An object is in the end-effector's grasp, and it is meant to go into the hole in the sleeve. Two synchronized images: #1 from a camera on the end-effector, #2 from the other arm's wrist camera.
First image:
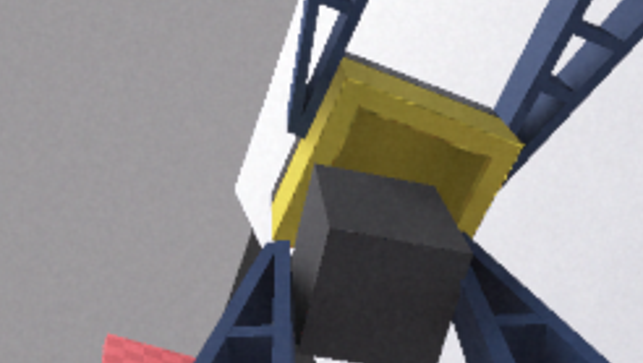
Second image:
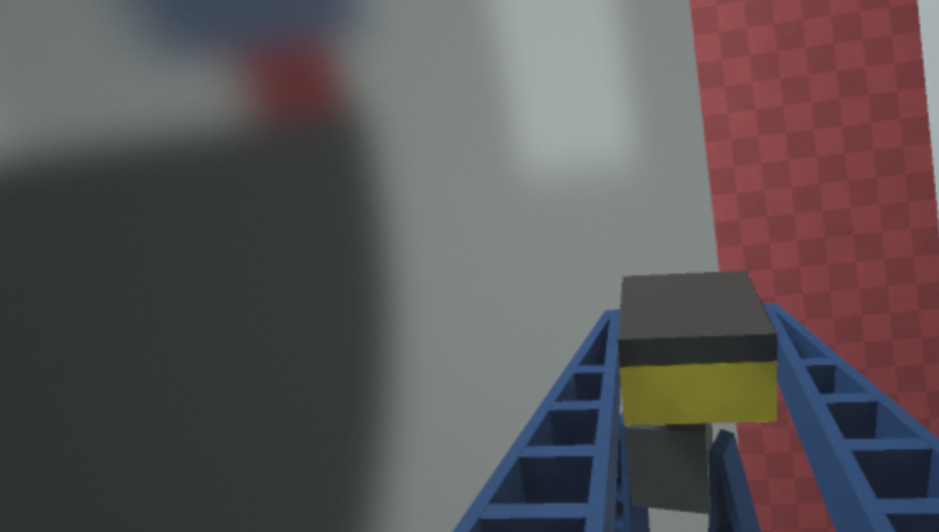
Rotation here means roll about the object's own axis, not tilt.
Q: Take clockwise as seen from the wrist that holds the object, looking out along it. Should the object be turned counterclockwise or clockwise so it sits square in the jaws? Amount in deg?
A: 16° counterclockwise

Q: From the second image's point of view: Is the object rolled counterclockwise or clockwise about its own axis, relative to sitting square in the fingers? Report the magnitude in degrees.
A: 16° counterclockwise

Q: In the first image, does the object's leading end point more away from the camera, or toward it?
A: Away

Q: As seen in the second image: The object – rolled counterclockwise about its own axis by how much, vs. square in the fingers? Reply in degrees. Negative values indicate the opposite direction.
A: 16

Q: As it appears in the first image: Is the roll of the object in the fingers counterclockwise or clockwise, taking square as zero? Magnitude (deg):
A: 16° clockwise

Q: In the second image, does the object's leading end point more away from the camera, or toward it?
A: Toward
